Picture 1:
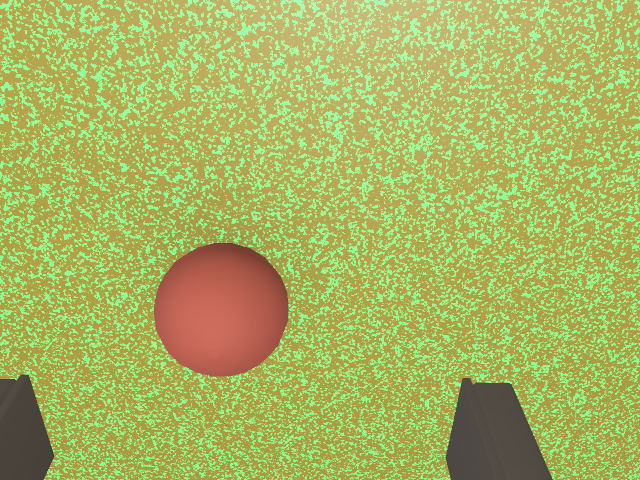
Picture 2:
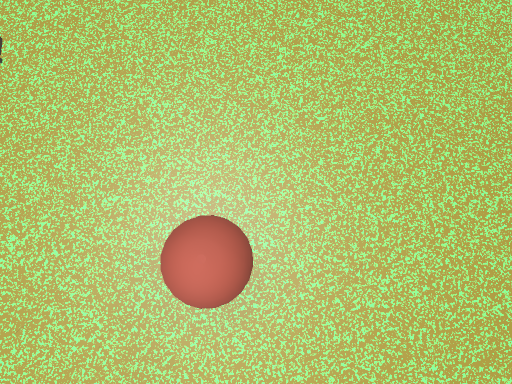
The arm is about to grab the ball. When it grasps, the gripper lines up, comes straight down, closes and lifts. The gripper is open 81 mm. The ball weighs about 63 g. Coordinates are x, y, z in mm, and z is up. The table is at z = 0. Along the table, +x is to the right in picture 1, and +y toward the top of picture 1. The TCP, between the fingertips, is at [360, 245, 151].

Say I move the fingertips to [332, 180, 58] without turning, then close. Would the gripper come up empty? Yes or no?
Yes

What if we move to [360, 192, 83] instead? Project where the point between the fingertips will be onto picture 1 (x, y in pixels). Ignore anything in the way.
[277, 373]

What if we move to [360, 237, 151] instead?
[252, 445]

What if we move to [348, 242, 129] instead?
[211, 353]

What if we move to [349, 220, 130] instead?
[219, 425]

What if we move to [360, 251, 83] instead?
[269, 225]

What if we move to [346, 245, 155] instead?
[173, 436]

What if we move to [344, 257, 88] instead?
[211, 215]
